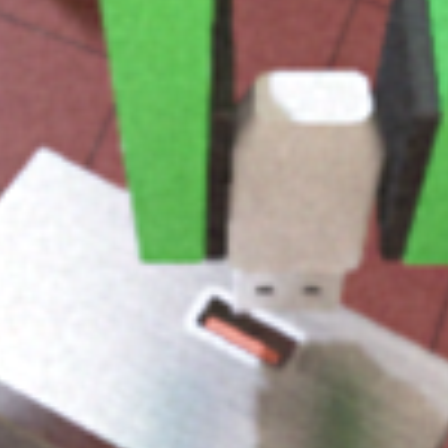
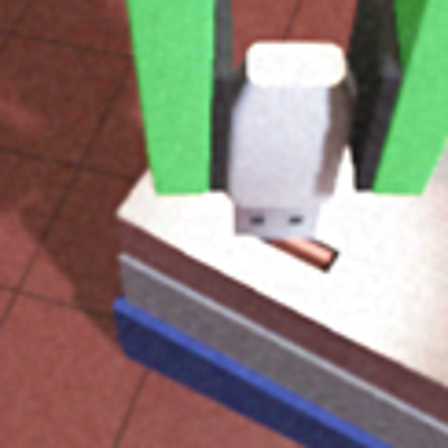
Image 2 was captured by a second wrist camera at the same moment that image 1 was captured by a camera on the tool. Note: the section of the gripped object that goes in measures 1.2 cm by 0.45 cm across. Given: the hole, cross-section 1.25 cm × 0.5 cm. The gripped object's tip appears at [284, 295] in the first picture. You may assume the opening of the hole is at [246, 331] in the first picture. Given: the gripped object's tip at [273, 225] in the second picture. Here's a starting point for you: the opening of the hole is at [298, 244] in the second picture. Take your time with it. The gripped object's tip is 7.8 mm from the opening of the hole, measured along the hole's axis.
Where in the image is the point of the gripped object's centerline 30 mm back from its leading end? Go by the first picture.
[303, 152]

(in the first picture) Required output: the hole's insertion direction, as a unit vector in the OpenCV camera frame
[-0.02, 0.50, 0.86]

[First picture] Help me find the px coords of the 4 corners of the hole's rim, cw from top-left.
[211, 292], [301, 340], [281, 372], [191, 323]

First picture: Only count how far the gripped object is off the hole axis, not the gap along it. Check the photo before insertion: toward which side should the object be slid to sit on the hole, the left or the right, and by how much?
The left, 4 mm

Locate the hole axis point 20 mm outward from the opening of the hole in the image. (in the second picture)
[307, 175]

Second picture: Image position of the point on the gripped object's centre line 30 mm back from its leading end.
[289, 108]

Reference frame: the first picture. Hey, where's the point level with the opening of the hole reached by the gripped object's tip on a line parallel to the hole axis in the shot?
[279, 325]

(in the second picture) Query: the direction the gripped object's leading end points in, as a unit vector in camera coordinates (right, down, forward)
[0.00, 0.51, 0.86]

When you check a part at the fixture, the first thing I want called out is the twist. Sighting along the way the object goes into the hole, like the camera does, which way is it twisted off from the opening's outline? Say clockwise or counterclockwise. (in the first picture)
counterclockwise

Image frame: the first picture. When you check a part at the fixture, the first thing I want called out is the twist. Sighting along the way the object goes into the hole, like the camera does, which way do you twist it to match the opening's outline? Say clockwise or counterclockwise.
clockwise

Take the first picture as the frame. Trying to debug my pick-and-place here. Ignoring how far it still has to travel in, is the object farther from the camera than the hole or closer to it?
Farther

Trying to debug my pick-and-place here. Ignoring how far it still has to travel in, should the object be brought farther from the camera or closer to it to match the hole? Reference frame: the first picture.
Closer

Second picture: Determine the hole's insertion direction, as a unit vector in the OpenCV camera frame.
[0.02, 0.52, 0.85]

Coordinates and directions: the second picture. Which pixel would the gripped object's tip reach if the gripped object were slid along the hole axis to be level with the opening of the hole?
[271, 250]

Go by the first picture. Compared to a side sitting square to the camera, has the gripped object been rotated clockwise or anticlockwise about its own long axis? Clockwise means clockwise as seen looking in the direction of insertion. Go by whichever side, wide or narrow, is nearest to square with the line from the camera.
anticlockwise
